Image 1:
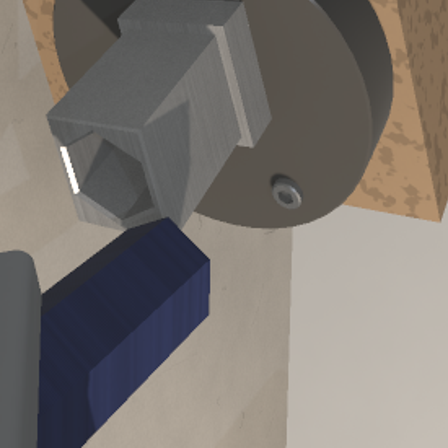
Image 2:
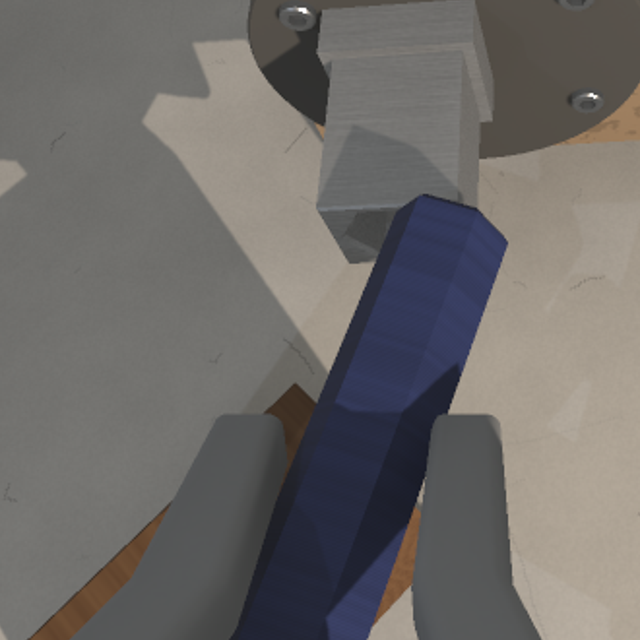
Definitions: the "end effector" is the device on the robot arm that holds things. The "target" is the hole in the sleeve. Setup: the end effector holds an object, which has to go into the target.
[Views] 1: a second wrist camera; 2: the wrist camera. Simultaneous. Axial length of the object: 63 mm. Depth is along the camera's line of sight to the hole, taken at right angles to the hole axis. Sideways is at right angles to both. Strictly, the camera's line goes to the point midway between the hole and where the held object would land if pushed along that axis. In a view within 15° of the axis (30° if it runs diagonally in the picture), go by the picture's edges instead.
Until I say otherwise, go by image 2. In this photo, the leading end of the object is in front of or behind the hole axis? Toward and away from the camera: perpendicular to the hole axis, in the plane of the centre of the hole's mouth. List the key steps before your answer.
Image 2: leading end at [454, 221], hole at [399, 235]
Image 1: leading end at [170, 267], hole at [106, 179]
Let g be the gap along the axis, d the offset away from image 2's camera, and s the offset to the right in image 2
s ≈ 8.1 mm
In image 2 it looks -2.5 mm out along the axis: 0.89 g + 0.46 d - 0.01 s = -2.5
In image 1 it looks 15.9 mm across the axis (right is positive): -0.85 d + 0.52 s = 15.9
Solving: g = 4.4 mm, d = -13.8 mm
Answer: In front

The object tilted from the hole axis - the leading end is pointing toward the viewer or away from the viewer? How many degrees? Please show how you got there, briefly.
If it were straight, the object would be seen about 62° from end-on
It's seen about 66° from end-on
Its back end leans 66 - 62 = 4° away from the viewer, so its leading end points toward the viewer
Answer: 4 degrees toward

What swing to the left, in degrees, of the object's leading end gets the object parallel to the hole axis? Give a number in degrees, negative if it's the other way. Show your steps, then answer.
Leading end at [454, 221]
50 mm back along its center line: [321, 565]
If it were straight, that would be at [440, 582]
The difference has a component of 120.9 px to the left
At about 8.18 px/mm, that's 120.9 / 8.18 = 14.8 mm
Its back end leans asin(14.8 / 50) = 17° that way, so its leading end points to the right
Answer: 17

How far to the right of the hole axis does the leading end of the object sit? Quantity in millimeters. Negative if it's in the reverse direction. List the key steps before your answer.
Leading end at [454, 221], hole at [399, 235]
Gap along the axis ≈ 4.3 mm
Pushed straight in, it lands at [455, 195]
Its miss has a component of 53.3 px to the right
Scale that way ≈ 6.59 px/mm
Offset = 53.3 / 6.59 = 8.1 mm
Answer: 8.1

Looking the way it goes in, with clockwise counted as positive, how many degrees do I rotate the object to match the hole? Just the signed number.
-6

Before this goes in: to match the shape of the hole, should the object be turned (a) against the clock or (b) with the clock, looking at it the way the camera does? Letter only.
a
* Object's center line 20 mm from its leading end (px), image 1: [96, 332]
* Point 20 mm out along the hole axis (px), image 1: [36, 267]
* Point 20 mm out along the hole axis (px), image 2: [391, 355]
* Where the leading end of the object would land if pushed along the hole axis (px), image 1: [182, 247]

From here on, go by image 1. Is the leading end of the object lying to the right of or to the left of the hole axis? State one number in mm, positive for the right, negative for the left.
15.9

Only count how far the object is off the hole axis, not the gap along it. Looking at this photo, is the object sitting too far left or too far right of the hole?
It's sitting too far right.
